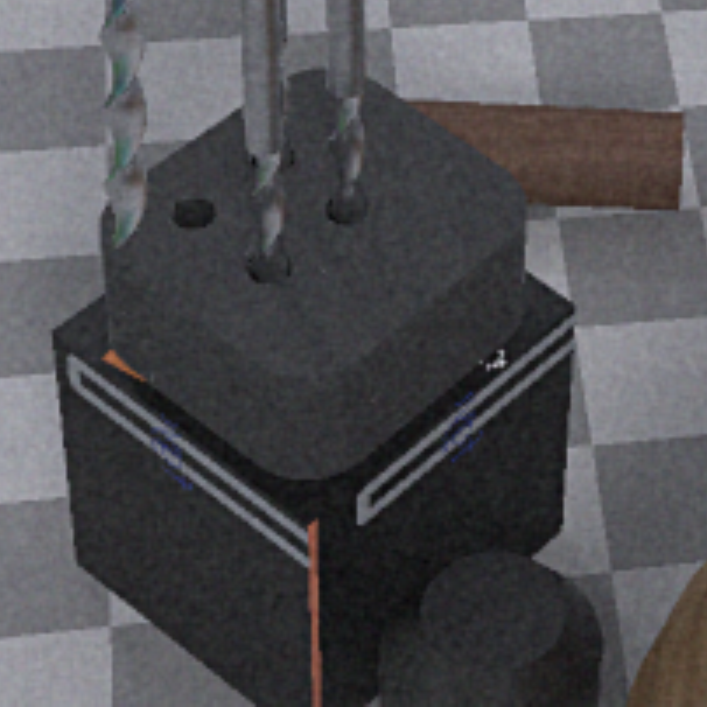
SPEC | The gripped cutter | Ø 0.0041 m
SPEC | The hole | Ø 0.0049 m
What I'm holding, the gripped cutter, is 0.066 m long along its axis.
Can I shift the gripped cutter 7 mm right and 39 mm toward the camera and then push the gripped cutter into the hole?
Not yet. That move goes the wrong way. Swing the gripped cutter's tail end 2 degrees left, pivoting on its leading end. Shift the gripped cutter 7 mm right and 39 mm away from the camera. Then guide it straight in.
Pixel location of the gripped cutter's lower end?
(126, 232)
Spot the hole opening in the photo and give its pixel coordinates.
(194, 212)
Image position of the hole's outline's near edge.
(195, 228)
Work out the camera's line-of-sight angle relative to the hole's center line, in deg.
43 degrees
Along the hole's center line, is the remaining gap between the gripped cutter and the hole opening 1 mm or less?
No
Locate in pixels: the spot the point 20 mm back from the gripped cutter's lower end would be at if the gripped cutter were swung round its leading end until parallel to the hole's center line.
(114, 85)
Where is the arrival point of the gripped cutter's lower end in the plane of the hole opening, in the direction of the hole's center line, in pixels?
(146, 491)
